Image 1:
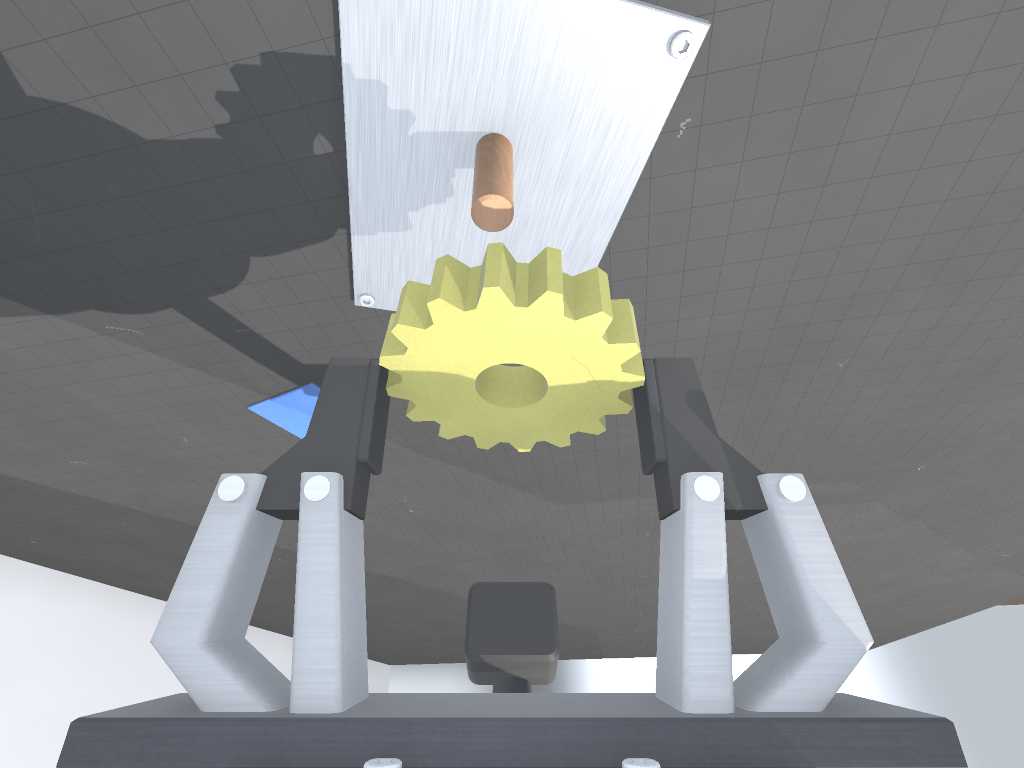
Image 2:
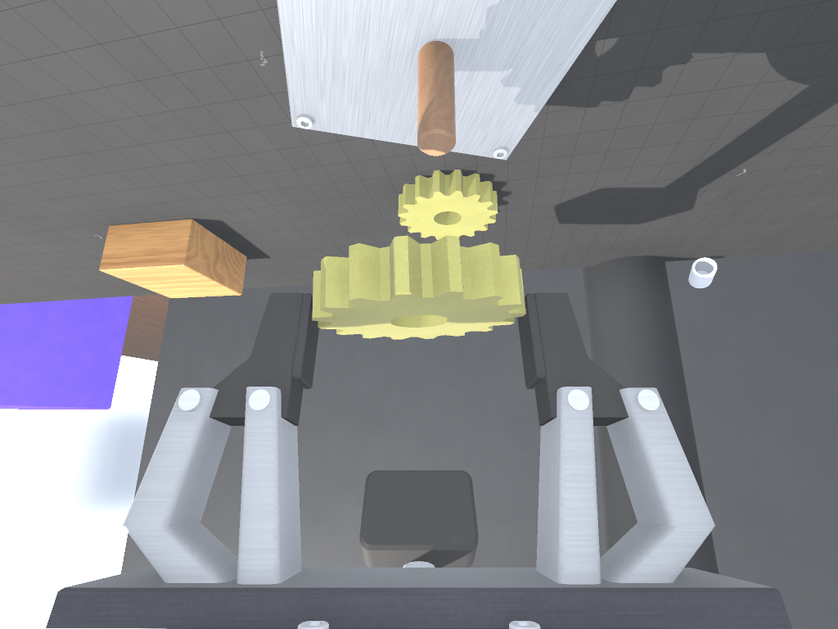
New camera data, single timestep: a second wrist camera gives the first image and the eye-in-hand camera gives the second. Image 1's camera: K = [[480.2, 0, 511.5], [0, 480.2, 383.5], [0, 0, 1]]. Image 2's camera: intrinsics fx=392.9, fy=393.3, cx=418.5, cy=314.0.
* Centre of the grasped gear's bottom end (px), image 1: [513, 344]
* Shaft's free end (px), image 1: [492, 215]
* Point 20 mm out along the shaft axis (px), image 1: [490, 264]
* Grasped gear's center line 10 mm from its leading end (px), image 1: [511, 379]
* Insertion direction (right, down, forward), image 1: [-0.01, -0.81, 0.59]
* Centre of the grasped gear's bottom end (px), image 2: [417, 278]
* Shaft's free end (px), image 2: [436, 145]
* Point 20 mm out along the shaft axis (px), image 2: [437, 203]
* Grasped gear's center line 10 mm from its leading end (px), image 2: [419, 314]
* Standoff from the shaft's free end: 44 mm
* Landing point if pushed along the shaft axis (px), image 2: [418, 138]
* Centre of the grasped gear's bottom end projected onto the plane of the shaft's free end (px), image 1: [512, 224]

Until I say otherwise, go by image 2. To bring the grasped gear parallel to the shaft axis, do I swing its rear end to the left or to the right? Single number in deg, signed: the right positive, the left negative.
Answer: -2

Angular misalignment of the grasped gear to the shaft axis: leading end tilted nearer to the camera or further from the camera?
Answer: Nearer

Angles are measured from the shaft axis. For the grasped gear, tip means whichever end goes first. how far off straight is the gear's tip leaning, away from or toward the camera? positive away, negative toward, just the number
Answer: -2°

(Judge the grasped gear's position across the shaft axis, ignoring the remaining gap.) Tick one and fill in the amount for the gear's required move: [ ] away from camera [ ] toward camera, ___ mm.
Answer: Away from camera, 3 mm

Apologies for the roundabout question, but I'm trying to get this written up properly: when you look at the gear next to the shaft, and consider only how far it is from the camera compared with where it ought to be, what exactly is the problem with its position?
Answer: It's too close to the camera

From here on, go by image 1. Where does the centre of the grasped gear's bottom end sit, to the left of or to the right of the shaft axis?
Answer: Right

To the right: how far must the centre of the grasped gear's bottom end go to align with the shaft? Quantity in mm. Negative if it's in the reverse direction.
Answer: -6
